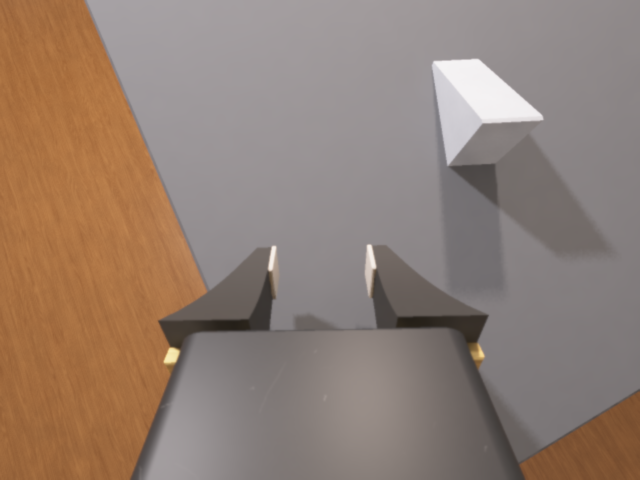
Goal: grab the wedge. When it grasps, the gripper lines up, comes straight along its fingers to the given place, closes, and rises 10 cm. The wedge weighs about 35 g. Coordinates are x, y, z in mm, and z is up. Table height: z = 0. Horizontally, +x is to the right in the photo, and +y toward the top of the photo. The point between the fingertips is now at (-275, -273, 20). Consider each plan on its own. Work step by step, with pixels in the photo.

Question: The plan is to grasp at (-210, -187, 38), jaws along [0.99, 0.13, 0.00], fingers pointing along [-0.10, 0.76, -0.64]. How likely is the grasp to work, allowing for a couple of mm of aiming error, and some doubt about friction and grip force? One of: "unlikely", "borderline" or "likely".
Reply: Open fingertips: (419, 73) and (505, 64)
Their height above the table: 38 mm
Way in: clear.
Between the pads: nothing. They close 4 mm to the side of it.
Answer: unlikely

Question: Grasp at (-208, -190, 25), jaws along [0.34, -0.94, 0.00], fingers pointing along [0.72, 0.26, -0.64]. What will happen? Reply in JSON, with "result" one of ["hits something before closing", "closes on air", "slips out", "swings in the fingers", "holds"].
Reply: Open fingertips: (439, 61) and (474, 127)
Their height above the table: 25 mm
Way in: a finger hits the wedge at (483, 123).
Answer: {"result": "hits something before closing"}

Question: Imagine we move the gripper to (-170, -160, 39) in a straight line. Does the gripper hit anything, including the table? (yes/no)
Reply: Path of the gripper's tip: (321, 260) to (542, 17)
Height above the table: 20 mm to 39 mm
After 70 mm, a finger hits the wedge at (476, 129).
Answer: yes
